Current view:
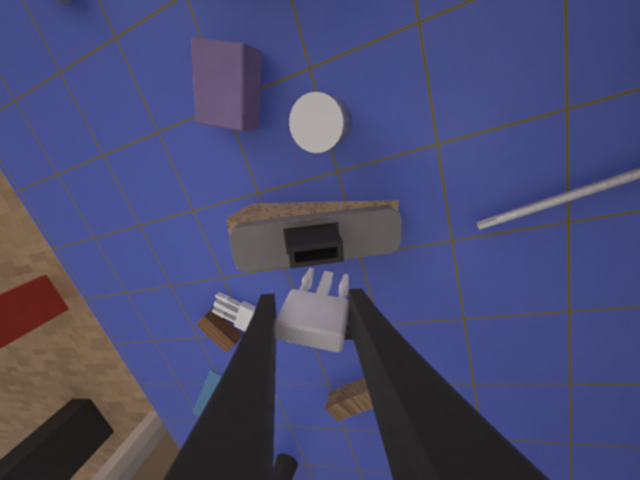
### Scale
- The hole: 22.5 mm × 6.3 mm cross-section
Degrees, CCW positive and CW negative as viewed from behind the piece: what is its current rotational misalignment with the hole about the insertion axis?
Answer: -10.4°
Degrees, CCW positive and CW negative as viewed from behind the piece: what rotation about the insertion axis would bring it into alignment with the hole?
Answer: 10.4°
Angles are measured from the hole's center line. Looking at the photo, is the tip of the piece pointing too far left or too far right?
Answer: It's pointing too far right.
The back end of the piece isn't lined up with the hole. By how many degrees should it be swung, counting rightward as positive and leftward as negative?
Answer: +17.0°
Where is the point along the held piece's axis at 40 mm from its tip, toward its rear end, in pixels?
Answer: (310, 326)
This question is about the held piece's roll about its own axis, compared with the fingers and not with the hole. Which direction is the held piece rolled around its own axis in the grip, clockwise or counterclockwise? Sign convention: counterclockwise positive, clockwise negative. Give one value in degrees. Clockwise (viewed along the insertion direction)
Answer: -5.2
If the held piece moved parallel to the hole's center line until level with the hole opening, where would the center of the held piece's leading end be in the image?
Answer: (325, 267)
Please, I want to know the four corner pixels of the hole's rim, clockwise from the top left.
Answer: (293, 252), (337, 246), (338, 257), (295, 263)
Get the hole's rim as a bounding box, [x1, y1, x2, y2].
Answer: [293, 246, 338, 263]
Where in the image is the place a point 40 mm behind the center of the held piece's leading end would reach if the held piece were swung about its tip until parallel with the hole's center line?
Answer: (343, 326)
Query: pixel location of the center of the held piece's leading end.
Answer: (328, 276)
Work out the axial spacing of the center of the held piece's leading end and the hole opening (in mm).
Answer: 10 mm
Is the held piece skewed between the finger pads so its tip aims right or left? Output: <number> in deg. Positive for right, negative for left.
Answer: 17.4
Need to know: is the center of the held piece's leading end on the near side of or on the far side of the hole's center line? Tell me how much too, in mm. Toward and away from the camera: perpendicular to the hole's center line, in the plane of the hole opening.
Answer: Far side, 8 mm
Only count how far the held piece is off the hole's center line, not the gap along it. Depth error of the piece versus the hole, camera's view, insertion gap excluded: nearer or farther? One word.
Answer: farther
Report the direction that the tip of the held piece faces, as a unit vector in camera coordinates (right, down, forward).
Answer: [0.20, -0.38, 0.90]
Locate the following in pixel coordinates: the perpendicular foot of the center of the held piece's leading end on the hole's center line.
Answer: (318, 262)
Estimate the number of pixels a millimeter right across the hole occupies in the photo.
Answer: 2.0
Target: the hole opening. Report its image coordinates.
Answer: (316, 254)
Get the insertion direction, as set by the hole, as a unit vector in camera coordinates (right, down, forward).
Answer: [-0.11, -0.38, 0.92]
